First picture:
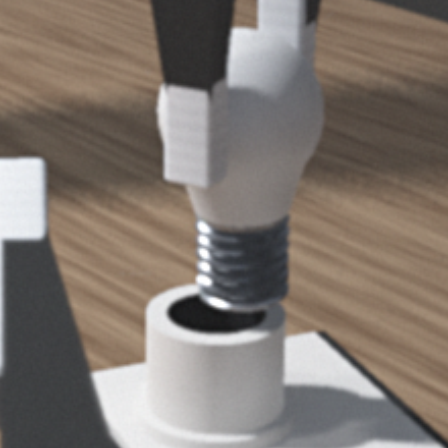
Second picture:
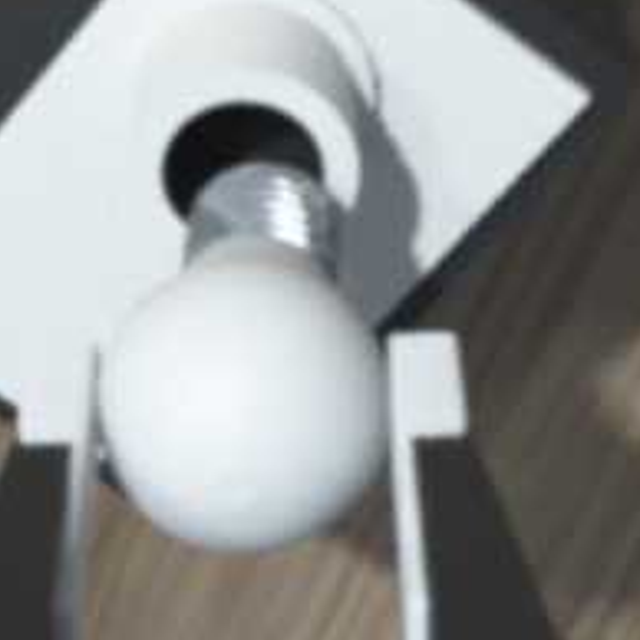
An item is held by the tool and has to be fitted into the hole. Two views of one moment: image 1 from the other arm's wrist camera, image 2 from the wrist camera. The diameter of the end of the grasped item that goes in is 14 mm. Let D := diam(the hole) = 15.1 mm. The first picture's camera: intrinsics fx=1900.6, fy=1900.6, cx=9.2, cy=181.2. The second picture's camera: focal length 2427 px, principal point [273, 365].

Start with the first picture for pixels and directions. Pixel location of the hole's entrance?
[215, 312]

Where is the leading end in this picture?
[243, 291]

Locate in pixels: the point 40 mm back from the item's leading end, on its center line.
[239, 39]

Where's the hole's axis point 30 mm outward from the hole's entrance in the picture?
[218, 125]

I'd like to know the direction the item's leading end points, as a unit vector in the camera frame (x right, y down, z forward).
[0.06, 0.91, 0.41]

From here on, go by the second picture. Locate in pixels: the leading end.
[264, 228]

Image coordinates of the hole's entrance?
[242, 174]

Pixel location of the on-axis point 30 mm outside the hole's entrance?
[240, 351]

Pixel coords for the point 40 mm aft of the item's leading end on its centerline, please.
[234, 484]

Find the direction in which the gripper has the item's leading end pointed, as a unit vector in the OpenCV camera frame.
[0.05, -0.53, 0.84]

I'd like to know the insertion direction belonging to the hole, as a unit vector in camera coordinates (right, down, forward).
[0.00, -0.54, 0.84]

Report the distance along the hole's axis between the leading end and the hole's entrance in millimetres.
3.6 mm

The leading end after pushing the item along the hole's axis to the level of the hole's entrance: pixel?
[264, 208]

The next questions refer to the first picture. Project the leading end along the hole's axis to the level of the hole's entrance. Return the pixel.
[243, 313]

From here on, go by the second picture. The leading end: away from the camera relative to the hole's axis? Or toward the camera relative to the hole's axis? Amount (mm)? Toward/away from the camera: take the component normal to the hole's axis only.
away, 3.5 mm

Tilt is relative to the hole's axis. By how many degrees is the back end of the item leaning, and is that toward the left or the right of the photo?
3°, toward the left.
